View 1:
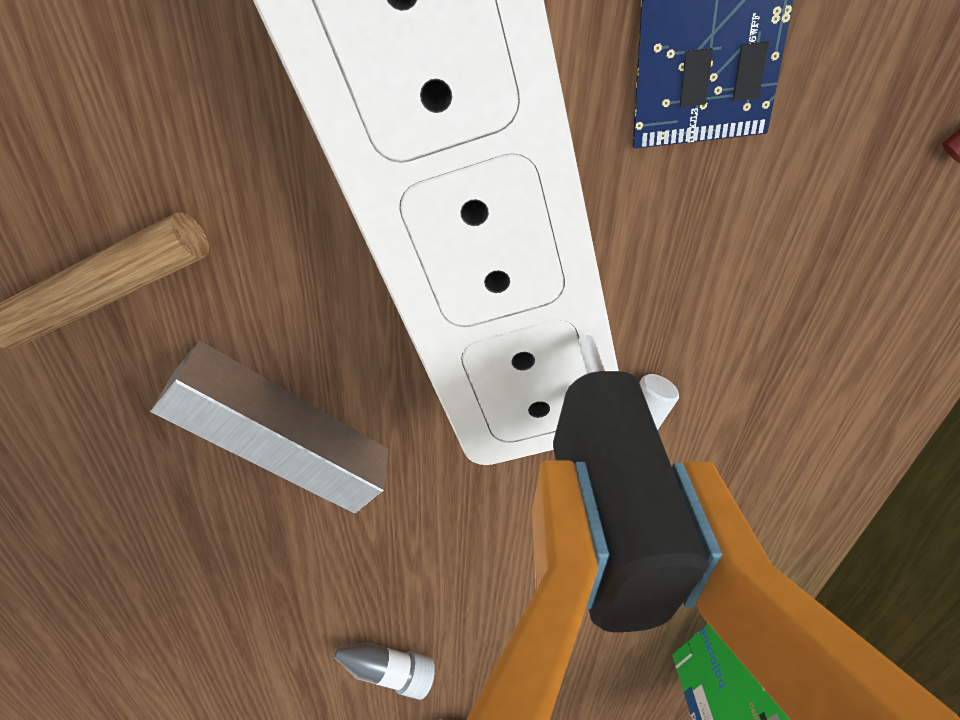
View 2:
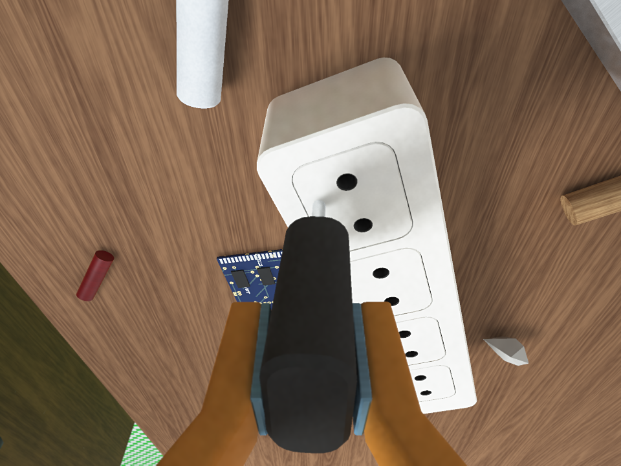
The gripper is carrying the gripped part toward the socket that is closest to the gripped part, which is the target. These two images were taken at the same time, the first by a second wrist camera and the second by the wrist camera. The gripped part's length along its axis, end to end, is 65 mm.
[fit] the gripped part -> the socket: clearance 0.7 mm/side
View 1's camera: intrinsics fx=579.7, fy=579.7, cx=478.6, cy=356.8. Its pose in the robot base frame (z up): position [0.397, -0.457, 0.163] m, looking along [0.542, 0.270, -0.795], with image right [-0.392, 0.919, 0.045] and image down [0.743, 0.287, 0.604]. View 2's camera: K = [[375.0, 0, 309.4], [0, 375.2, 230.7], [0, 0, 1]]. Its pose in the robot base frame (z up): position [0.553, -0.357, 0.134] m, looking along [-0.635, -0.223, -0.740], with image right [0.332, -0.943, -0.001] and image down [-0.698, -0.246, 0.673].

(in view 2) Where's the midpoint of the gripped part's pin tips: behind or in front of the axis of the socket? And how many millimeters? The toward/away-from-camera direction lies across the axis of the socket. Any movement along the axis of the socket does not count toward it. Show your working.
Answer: View 2: tip at [318, 229], socket at [355, 204]
View 1: tip at [578, 365], socket at [531, 386]
Let g be the gap along the axis, d the offset away from view 2's camera, and s the offset to the right in view 2
s ≈ -12.7 mm
In view 2 it looks 6.3 mm out along the axis: 0.63 g + 0.78 d + 0.06 s = 6.3
In view 1 it looks -3.4 mm out along the axis: 0.65 g - 0.75 d - 0.11 s = -3.4
Solving: g = 1.6 mm, d = 7.8 mm
=> Behind, 7.8 mm
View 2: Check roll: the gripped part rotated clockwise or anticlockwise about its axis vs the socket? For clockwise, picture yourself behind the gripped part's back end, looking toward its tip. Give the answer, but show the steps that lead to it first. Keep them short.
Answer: Across its tip, its midline runs from [312, 229] to [324, 229]
Matched to the socket, that would run from [312, 230] to [324, 227]
So it's rolled about 20° clockwise
=> Clockwise
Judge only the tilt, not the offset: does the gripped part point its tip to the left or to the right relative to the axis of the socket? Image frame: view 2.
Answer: Right
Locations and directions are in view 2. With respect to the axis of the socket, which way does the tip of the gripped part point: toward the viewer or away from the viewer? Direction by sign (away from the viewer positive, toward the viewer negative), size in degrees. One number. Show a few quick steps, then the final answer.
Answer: If it were straight, the gripped part would be seen about 42° from end-on
It's seen about 34° from end-on
Its back end leans 42 - 34 = 8° toward the viewer, so its tip points away from the viewer
=> +8
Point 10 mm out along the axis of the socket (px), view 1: [535, 410]
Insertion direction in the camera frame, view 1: [-0.05, -0.60, 0.80]
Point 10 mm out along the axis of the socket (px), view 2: [358, 225]
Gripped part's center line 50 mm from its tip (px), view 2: [311, 352]
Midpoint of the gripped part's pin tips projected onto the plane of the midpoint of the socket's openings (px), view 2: [318, 226]
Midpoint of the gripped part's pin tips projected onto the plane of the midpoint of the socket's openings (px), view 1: [577, 361]
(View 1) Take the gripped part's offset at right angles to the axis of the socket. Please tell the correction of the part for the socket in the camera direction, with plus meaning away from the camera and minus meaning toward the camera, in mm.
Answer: +5.0 mm
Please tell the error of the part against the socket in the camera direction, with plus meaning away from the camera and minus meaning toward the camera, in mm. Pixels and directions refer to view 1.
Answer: -5.0 mm
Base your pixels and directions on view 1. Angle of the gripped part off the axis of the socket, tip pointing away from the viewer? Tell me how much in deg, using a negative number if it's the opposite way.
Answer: -8
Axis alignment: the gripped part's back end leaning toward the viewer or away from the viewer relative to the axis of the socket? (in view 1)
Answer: Away
